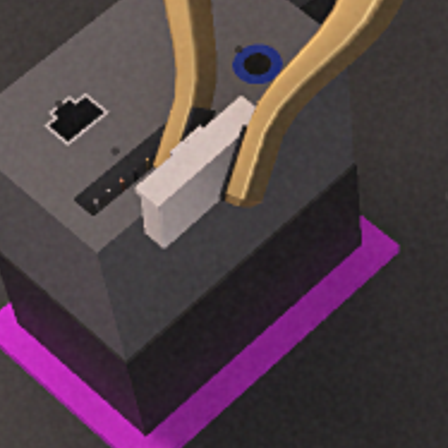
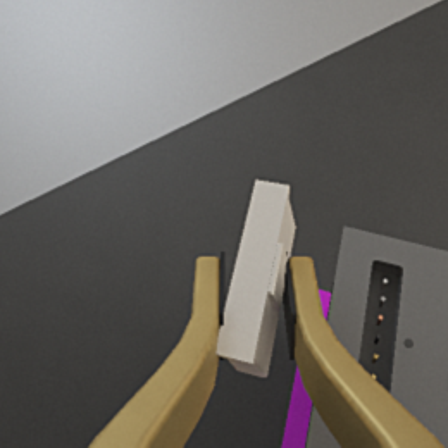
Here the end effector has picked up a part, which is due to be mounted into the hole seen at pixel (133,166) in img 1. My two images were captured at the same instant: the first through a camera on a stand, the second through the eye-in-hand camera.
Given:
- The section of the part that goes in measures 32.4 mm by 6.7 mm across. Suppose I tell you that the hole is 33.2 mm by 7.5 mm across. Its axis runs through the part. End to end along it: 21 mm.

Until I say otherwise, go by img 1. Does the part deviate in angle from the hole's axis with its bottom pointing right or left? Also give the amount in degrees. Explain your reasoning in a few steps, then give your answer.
Bottom at (203, 197)
20 mm back along its center line: (200, 152)
If it were straight, that would be at (194, 148)
The difference has a component of 4.8 px right
At about 4.46 px/mm, that's 4.8 / 4.46 = 1.1 mm
Its top leans asin(1.1 / 20) = 3° that way, so its bottom points left
Answer: Left, 3°
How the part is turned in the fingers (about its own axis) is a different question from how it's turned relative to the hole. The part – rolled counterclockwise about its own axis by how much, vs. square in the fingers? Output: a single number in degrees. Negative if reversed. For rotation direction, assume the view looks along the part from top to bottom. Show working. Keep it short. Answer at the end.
Across its bottom, its midline runs from (154, 241) to (251, 154)
Square in the fingers, that would run from (168, 250) to (237, 145)
So it's rolled about 15° clockwise
Answer: -15
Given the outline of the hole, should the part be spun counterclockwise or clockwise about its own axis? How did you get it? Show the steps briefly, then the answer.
Across its bottom, its midline runs from (154, 241) to (251, 154)
Matched to the hole, that would run from (152, 239) to (253, 155)
So it's rolled about 2° counterclockwise
Answer: Clockwise
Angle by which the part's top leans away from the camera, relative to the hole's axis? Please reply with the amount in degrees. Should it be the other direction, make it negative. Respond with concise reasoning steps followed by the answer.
If it were straight, the part would be seen about 34° from end-on
It's seen about 30° from end-on
Its top leans 34 - 30 = 4° toward the camera, so its bottom points away from the camera
Answer: -4
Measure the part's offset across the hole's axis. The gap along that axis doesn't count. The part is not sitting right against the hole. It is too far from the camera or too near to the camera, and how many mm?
Too near to the camera, by 20.9 mm.
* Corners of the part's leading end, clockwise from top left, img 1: (143, 232), (241, 146), (262, 163), (164, 249)
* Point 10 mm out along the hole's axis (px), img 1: (128, 142)
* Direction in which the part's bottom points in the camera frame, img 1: [-0.08, 0.45, 0.89]
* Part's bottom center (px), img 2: (267, 293)
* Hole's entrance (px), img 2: (379, 335)
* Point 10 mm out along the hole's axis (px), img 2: (384, 325)
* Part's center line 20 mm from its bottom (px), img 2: (255, 264)
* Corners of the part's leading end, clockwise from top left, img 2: (268, 220), (296, 225), (266, 378), (235, 370)
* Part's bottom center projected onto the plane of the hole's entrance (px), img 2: (269, 306)
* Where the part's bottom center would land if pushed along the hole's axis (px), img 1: (208, 225)
